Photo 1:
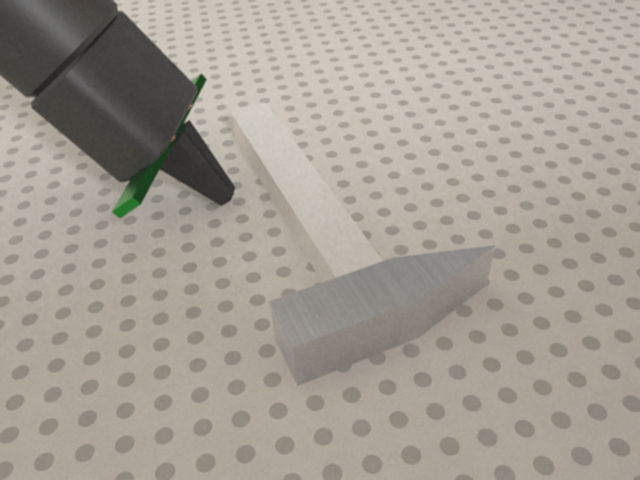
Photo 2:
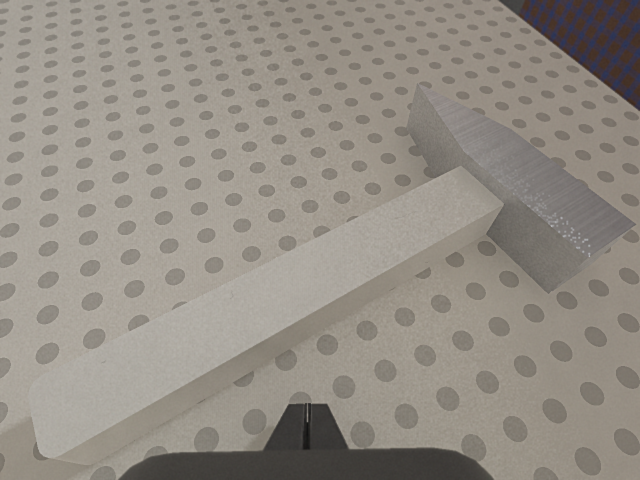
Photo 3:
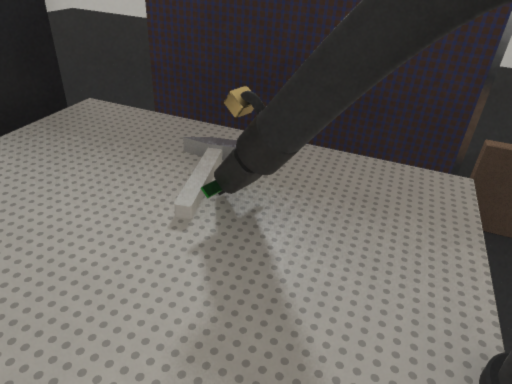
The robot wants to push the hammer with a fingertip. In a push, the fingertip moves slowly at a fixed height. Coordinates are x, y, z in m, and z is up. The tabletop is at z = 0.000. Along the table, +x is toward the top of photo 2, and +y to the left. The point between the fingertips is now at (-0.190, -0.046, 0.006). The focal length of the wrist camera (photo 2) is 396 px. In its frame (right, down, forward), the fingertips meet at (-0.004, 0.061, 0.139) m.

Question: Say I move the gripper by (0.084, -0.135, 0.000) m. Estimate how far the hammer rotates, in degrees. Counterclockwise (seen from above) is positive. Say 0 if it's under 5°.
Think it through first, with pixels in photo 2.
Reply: The push goes from (307, 415) to (597, 225).
In photo 2, it goes mostly right.
The center of mass is at (488, 196). Projected to the push's height, it's at (482, 208).
The push's line passes below the center of mass.
Pushing right, below the center of mass, turns it counterclockwise.
Answer: 40

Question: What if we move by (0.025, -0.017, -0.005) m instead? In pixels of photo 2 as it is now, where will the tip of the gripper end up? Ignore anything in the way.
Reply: (351, 349)

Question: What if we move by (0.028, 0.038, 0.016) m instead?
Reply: (201, 321)
